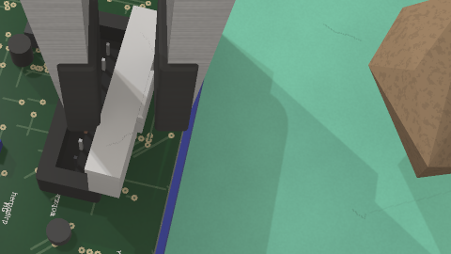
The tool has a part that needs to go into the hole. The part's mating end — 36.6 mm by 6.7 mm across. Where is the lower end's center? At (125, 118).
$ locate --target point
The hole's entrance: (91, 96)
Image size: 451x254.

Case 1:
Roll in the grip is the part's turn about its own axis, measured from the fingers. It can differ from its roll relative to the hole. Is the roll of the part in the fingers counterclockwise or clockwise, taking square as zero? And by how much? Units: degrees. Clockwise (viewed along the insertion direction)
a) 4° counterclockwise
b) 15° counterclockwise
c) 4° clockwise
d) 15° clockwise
d
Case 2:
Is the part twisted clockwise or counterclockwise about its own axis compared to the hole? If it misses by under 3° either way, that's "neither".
neither
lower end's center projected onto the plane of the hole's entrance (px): (125, 120)
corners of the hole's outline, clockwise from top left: (97, 24), (126, 30), (86, 173), (55, 166)
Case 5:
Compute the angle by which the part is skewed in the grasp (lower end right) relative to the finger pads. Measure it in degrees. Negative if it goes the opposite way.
-1
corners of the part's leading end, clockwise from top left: (131, 44), (160, 51), (119, 198), (88, 190)
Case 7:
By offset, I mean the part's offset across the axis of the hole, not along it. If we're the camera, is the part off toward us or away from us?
toward us
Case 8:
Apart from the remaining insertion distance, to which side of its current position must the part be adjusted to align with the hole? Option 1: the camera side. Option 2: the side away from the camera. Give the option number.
2
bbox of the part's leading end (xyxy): [88, 44, 160, 198]
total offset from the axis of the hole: 9.7 mm
